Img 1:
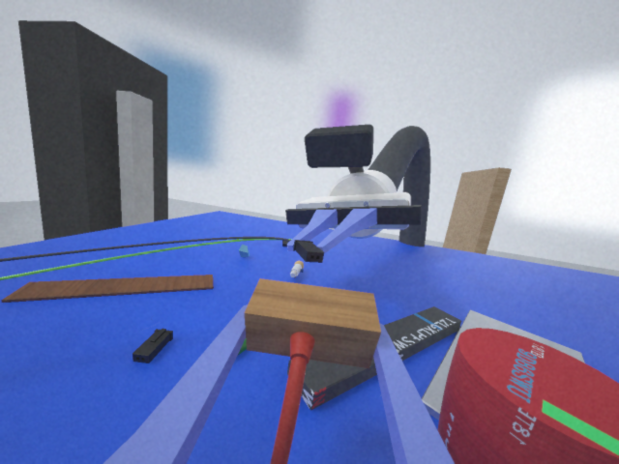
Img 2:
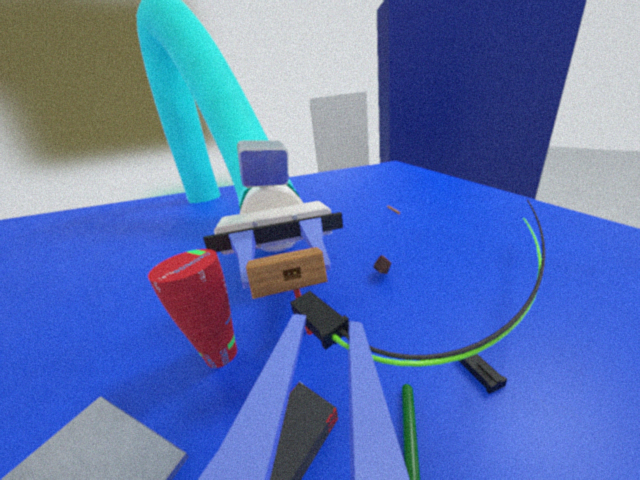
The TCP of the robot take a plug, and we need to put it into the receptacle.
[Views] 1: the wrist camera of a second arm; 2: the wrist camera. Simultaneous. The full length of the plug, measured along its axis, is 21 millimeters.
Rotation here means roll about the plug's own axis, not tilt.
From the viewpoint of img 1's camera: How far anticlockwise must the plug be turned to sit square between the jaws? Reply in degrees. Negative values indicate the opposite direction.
16
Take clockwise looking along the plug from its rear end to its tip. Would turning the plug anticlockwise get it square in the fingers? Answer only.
no
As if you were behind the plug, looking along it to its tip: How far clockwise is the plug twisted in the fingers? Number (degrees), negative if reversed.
-16
